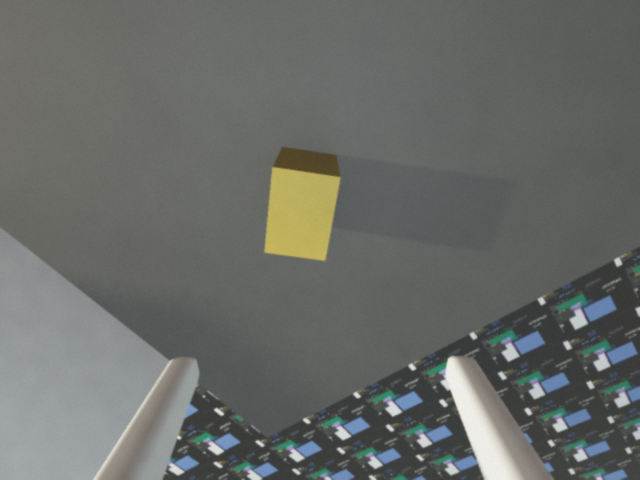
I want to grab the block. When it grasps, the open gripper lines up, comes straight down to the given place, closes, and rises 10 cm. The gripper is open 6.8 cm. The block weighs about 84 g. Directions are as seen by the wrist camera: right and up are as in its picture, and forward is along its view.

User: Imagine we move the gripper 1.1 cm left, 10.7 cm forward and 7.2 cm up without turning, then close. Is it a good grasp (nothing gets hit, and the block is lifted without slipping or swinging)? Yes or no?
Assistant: Yes

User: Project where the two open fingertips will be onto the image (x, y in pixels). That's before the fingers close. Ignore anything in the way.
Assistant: (244, 175) and (361, 174)

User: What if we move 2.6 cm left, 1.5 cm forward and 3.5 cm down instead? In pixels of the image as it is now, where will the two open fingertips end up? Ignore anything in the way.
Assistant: (133, 459) and (348, 459)

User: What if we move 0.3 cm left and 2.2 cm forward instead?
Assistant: (211, 343) and (413, 342)

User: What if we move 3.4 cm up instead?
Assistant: (198, 243) and (446, 242)

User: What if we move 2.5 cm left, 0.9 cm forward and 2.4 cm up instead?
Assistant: (124, 275) and (351, 274)
